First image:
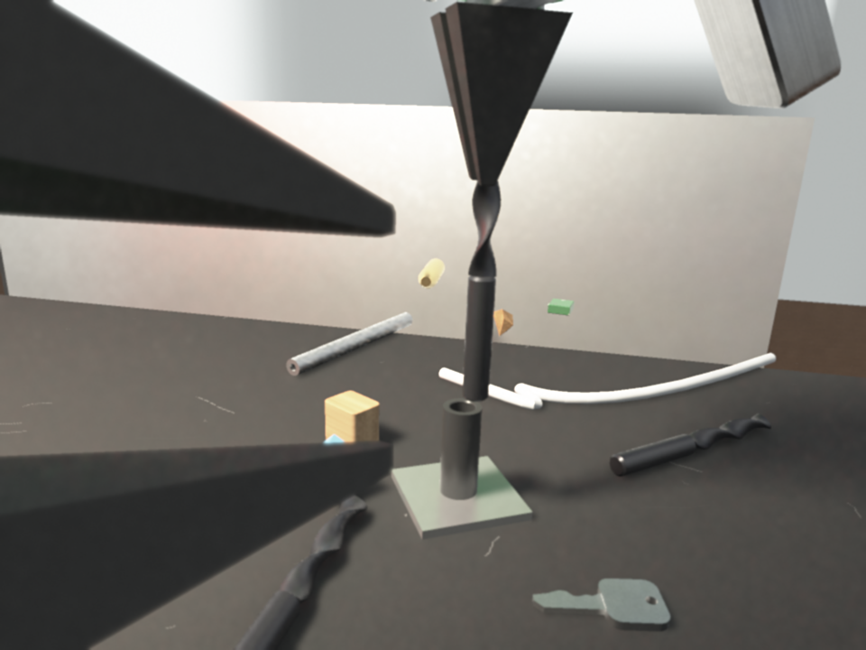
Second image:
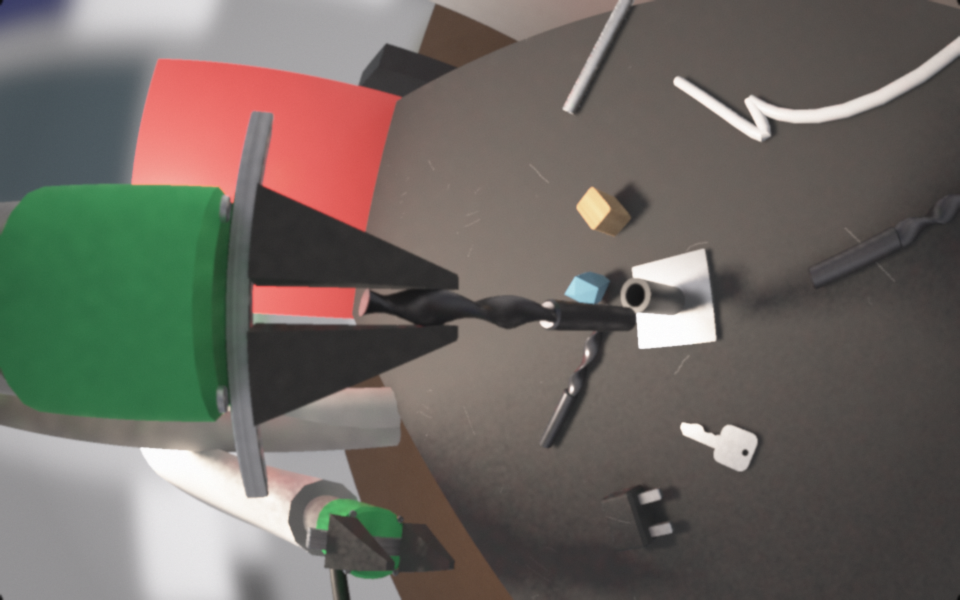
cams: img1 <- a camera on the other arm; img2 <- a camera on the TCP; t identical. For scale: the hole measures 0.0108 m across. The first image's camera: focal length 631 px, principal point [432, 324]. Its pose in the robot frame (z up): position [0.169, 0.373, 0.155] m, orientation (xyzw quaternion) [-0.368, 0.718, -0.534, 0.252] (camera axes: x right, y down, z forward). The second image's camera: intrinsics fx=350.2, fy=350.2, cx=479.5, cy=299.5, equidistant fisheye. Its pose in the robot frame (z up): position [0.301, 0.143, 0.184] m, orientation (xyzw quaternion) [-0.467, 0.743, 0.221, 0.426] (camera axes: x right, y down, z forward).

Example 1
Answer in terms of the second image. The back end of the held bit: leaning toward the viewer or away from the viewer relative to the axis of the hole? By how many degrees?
0°
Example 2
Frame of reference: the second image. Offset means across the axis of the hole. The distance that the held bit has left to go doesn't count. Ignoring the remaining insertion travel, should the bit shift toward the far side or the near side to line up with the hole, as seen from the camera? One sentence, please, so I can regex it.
It should shift toward the far side.
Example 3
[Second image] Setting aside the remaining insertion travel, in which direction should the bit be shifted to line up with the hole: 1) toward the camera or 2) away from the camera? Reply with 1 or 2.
2
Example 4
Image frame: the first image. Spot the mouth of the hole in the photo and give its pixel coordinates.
[462, 406]
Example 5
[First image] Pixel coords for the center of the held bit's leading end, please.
[475, 397]
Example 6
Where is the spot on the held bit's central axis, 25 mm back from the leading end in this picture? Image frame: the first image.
[478, 337]
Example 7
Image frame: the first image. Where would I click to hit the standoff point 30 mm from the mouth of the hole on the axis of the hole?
[466, 338]
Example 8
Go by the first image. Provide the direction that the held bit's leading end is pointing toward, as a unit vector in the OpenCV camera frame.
[-0.03, 0.95, 0.30]
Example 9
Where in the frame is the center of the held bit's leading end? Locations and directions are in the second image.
[628, 319]
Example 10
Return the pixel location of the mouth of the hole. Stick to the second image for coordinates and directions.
[635, 295]
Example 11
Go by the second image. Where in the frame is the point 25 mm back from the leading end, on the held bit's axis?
[592, 317]
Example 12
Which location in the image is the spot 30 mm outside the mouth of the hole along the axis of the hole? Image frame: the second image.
[595, 289]
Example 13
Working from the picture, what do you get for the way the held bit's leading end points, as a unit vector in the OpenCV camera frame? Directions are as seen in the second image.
[0.84, 0.07, 0.54]
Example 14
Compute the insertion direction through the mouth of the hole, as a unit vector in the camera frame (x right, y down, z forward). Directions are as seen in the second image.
[0.84, 0.07, 0.54]
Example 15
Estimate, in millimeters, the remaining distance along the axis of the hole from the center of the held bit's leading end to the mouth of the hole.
9.0 mm
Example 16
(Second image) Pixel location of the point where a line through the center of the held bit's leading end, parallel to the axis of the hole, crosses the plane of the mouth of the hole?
[638, 319]
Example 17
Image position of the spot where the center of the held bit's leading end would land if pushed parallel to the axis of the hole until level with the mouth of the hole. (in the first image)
[474, 417]
